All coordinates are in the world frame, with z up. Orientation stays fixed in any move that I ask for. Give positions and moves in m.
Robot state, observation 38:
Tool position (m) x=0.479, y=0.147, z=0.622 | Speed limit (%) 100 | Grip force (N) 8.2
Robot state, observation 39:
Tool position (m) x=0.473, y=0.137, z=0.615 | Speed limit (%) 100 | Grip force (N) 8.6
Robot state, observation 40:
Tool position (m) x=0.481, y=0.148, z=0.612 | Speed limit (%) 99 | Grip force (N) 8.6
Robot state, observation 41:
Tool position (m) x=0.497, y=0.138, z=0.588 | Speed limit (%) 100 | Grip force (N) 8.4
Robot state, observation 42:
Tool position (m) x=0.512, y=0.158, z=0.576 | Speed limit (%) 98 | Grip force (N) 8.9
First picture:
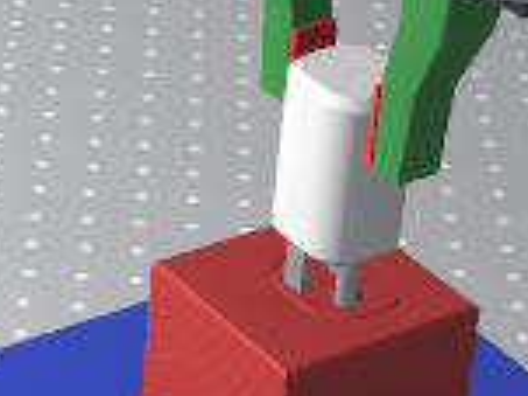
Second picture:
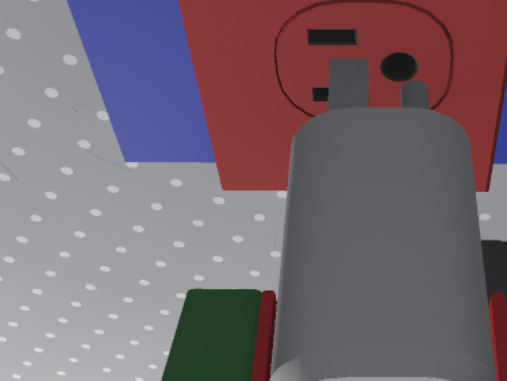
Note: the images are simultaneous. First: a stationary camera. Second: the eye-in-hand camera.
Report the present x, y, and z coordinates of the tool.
x=0.512, y=0.158, z=0.576
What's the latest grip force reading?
8.9 N
